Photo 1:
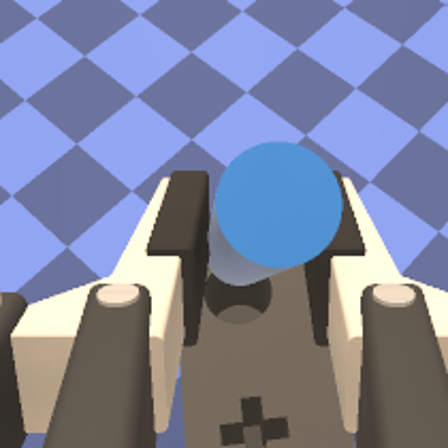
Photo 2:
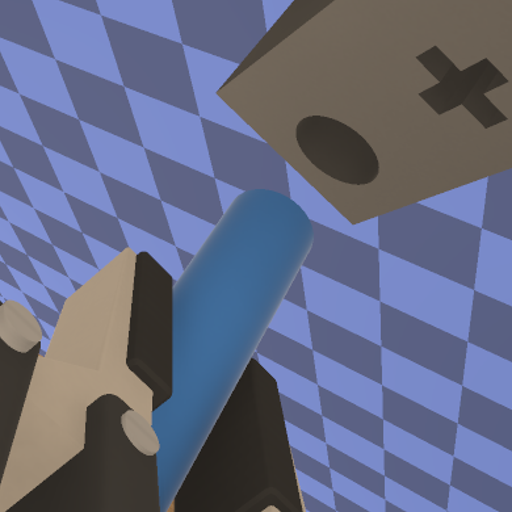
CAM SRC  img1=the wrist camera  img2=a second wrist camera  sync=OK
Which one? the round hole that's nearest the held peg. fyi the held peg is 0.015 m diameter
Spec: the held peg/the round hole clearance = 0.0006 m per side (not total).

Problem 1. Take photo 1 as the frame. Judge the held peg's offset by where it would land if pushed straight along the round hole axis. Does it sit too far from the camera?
Yes.

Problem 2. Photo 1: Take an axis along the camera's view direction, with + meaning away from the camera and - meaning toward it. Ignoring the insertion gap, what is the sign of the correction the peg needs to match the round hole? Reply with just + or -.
-

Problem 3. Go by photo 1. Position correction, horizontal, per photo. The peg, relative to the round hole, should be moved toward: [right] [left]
Left

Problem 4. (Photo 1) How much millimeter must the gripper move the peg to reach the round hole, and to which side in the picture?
0.9 mm to the left

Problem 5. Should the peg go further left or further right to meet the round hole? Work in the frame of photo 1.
left

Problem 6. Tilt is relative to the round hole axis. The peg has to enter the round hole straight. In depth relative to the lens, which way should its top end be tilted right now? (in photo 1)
Away from the lens

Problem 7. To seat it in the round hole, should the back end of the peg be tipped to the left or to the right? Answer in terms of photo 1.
left
